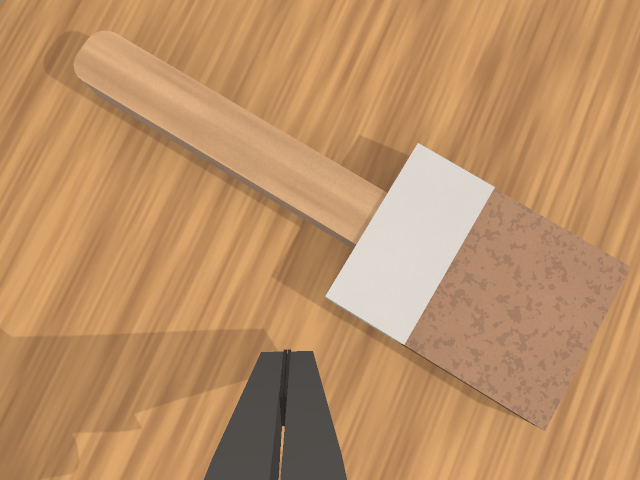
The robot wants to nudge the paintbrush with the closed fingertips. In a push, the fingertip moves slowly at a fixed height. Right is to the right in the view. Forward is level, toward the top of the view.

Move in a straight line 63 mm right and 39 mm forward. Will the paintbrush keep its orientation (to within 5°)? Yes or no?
No
